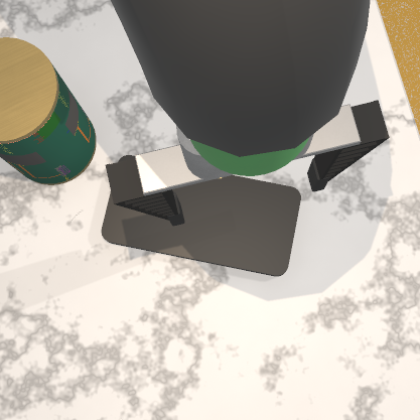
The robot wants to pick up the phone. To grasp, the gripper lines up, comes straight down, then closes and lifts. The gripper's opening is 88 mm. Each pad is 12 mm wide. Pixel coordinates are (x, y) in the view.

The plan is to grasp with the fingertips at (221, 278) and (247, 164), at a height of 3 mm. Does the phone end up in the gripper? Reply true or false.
true
